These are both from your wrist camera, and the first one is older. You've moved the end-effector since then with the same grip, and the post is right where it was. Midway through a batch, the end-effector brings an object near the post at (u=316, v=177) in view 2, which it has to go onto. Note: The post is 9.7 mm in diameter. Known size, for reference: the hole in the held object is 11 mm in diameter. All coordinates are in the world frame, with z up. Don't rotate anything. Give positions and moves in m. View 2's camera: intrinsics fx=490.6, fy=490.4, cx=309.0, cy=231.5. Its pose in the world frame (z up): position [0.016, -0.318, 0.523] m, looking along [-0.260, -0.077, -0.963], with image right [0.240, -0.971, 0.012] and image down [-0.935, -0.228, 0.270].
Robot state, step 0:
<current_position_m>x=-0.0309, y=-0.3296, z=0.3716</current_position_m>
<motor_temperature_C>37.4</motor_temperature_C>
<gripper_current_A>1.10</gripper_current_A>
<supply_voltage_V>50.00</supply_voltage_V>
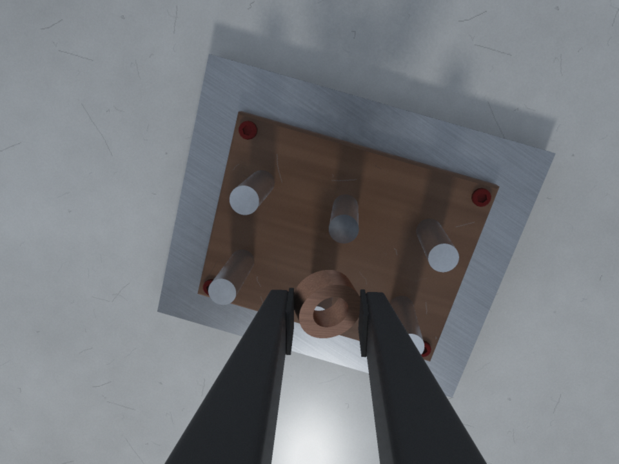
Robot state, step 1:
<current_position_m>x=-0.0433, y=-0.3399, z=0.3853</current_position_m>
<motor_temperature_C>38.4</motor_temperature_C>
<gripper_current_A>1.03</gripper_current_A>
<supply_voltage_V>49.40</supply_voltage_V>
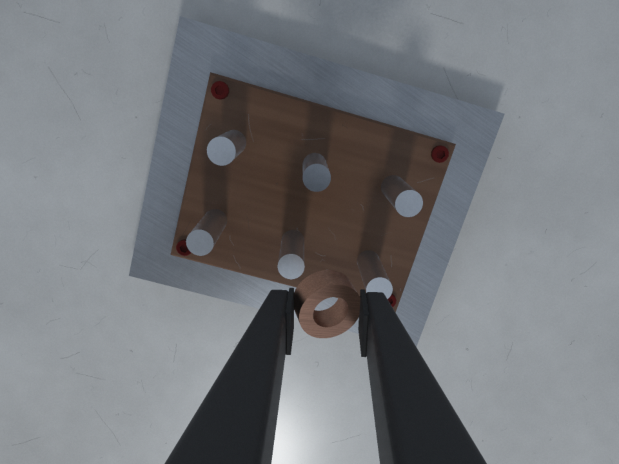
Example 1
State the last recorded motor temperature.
38.4 C
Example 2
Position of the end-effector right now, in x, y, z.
x=-0.0433, y=-0.3399, z=0.3853
